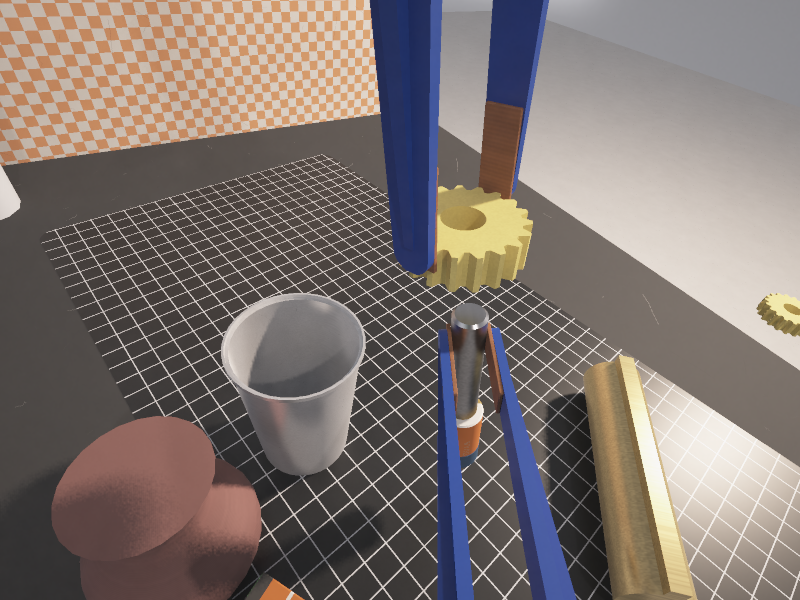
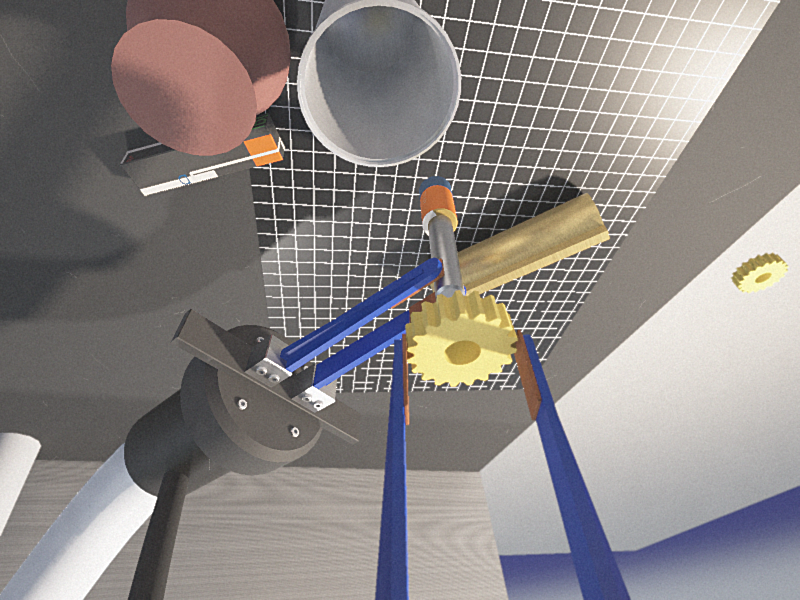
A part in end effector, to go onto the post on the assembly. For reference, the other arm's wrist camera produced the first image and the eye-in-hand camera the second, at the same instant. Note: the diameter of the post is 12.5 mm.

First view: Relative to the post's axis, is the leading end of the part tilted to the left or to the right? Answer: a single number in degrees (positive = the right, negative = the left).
-2

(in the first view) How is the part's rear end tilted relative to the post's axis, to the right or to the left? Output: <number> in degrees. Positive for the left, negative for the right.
-2

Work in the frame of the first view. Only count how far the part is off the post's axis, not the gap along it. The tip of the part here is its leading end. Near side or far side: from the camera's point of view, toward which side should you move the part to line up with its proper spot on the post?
Near side

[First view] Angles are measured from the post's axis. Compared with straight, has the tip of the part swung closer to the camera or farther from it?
closer

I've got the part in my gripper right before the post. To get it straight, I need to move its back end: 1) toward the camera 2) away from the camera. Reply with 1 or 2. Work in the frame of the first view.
1

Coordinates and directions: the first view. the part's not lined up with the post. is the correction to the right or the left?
to the right

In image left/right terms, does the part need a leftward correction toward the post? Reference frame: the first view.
No
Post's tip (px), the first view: (470, 313)
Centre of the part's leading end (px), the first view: (459, 250)
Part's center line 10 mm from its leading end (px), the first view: (462, 222)
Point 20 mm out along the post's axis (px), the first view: (474, 267)
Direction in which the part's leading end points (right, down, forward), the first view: [0.00, 0.75, 0.67]
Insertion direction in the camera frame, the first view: [0.05, 0.73, 0.69]
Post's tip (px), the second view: (450, 297)
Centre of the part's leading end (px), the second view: (457, 329)
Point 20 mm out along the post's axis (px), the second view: (455, 332)
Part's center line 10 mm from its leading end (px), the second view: (461, 349)
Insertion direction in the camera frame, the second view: [-0.01, -0.67, 0.74]
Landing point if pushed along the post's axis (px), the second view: (451, 287)
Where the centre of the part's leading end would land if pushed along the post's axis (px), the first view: (456, 306)
